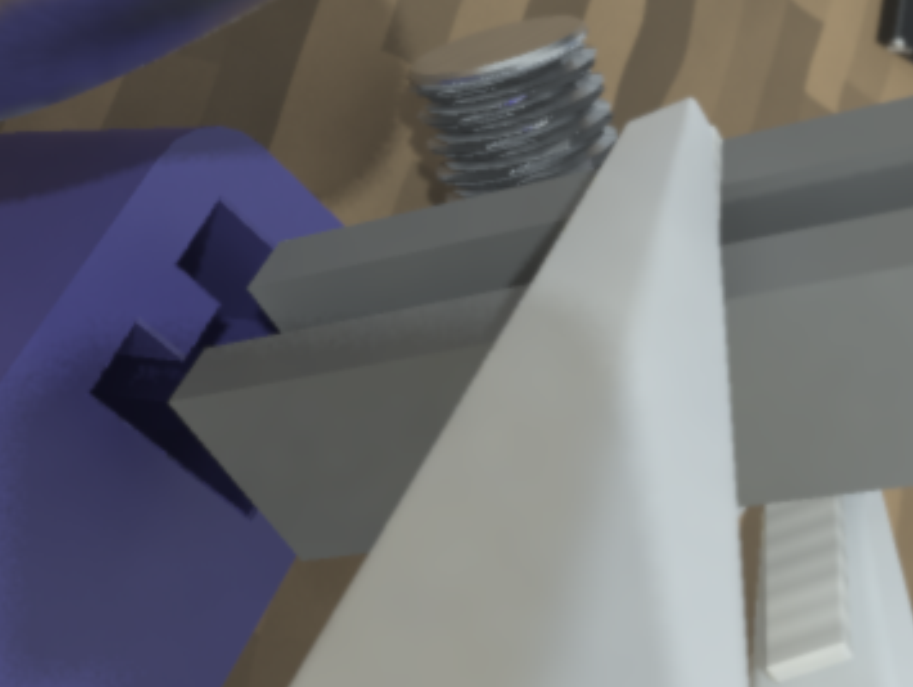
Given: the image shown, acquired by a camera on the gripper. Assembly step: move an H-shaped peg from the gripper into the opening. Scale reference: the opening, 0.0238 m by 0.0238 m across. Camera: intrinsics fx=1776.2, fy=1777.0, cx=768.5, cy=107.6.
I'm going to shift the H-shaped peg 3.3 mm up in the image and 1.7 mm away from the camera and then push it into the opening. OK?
Not yet. Tilt the H-shaped peg's tail end 12.5 degrees down in the image and 7.8 degrees towards the camera, pivoting on its tip. Roll it 11.0 degrees counterclockwise, as seen from its tail end. Then make that move, and slide it straight in.
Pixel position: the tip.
[290, 398]
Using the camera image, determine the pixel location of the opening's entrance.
[236, 358]
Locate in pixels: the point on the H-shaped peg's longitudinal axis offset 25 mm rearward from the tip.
[491, 362]
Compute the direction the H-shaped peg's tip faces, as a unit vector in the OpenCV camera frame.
[-0.87, 0.21, 0.45]
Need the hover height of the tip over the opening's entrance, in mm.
12.1
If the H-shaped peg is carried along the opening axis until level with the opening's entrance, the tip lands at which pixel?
[217, 389]
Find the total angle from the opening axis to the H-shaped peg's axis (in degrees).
14.7
